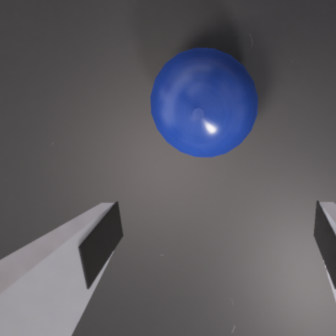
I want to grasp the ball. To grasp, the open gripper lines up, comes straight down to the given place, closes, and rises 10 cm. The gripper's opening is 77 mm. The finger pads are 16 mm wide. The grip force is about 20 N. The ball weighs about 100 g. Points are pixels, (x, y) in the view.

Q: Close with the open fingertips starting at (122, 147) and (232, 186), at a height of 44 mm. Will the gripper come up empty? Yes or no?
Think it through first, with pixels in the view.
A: Way in: clear.
Between the pads: nothing. They close 3 mm to the side of it.
Answer: Yes
